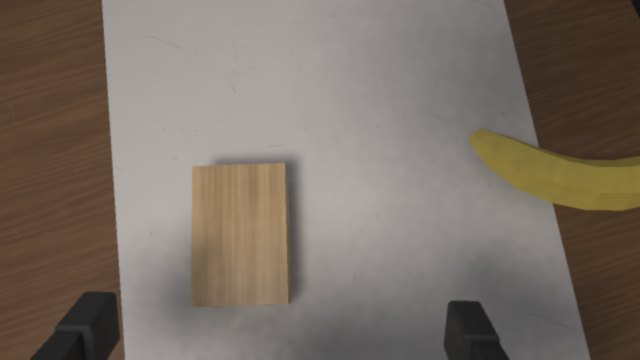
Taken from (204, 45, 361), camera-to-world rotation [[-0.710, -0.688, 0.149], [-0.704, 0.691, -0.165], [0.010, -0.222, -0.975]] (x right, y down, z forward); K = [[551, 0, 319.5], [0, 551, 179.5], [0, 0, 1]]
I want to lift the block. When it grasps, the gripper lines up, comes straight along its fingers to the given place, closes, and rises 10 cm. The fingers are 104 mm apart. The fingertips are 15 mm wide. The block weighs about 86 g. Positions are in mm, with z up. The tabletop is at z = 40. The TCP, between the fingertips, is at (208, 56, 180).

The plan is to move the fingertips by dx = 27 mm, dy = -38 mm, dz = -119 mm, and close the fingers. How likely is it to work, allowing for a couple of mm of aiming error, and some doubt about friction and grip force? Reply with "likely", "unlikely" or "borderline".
unlikely

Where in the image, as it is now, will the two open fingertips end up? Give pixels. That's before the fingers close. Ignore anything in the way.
(213, 225) and (403, 230)

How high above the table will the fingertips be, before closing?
21 mm

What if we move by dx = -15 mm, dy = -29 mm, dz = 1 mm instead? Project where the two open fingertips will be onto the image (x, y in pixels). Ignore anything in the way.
(218, 284) and (541, 292)

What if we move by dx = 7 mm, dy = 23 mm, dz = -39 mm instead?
(95, 345) and (366, 352)
